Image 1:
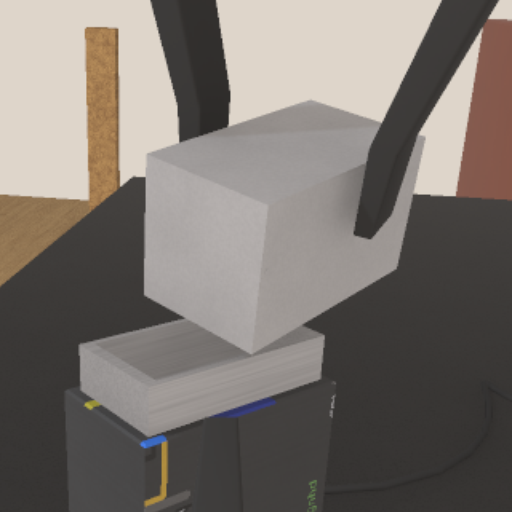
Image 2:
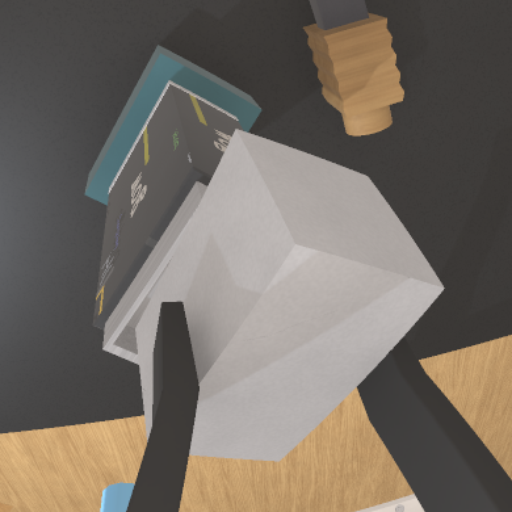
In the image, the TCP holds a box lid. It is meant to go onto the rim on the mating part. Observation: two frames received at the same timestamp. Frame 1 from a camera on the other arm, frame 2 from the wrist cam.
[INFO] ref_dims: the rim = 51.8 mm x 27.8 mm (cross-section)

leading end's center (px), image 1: (275, 282)
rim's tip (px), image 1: (204, 339)
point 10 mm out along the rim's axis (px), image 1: (206, 299)
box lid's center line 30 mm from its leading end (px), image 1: (289, 166)
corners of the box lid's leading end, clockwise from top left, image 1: (143, 296), (293, 225), (396, 269), (251, 355)
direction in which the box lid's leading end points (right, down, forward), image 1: [-0.05, 0.80, 0.60]
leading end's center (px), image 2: (246, 257)
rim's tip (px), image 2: (194, 303)
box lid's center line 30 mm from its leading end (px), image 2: (281, 360)
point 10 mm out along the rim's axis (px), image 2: (197, 326)
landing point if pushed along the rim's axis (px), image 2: (239, 236)
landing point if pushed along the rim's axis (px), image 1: (272, 320)

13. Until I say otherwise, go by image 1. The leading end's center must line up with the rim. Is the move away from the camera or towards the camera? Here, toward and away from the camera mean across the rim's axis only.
towards

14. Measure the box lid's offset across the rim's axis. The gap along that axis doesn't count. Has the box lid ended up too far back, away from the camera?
Yes

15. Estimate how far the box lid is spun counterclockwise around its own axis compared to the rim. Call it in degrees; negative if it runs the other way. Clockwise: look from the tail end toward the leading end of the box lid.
9.1

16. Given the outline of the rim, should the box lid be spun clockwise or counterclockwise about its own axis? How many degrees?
clockwise, 9.1 degrees

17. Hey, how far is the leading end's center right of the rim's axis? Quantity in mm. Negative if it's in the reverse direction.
16

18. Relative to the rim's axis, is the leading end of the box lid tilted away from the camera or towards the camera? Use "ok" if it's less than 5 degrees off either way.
away

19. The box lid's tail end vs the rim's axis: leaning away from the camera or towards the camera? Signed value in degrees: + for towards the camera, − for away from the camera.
11.4

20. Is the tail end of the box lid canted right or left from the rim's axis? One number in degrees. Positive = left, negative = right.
-2.1

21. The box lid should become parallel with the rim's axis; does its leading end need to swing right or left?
right

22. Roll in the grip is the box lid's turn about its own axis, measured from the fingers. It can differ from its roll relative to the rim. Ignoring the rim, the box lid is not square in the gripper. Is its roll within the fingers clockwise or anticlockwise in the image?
Clockwise

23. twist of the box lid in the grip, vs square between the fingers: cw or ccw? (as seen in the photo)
cw

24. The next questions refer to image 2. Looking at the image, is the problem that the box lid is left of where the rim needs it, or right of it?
It's right of it.

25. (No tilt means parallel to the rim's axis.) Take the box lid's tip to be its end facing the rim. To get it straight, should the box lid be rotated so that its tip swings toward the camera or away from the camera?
Away from the camera

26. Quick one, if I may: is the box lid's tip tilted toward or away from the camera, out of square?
Toward
